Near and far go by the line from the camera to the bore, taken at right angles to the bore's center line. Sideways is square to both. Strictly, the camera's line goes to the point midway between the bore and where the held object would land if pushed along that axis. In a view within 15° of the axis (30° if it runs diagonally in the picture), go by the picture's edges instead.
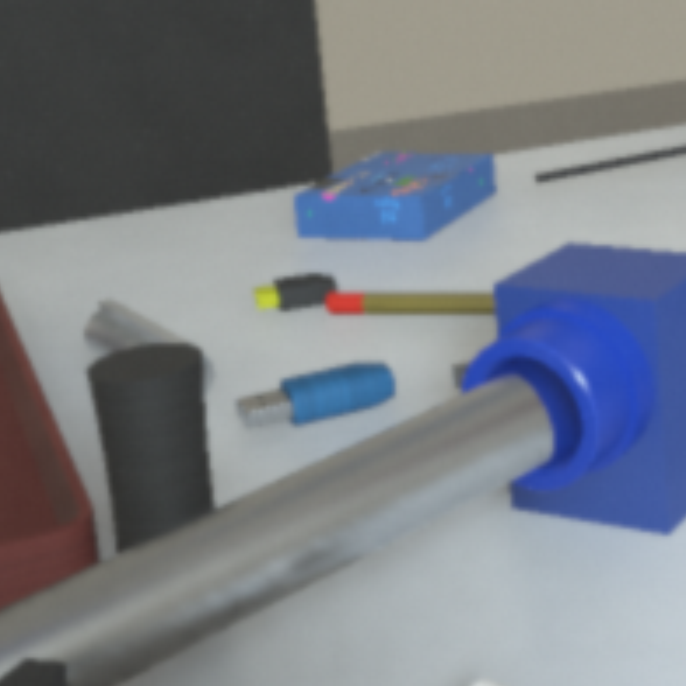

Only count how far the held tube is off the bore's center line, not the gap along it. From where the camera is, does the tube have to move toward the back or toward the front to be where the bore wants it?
back
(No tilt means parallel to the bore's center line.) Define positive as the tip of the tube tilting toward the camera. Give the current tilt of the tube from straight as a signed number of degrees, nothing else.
20
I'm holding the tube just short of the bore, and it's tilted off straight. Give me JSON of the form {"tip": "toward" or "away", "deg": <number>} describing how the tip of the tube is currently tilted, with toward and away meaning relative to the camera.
{"tip": "toward", "deg": 20}
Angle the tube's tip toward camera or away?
away
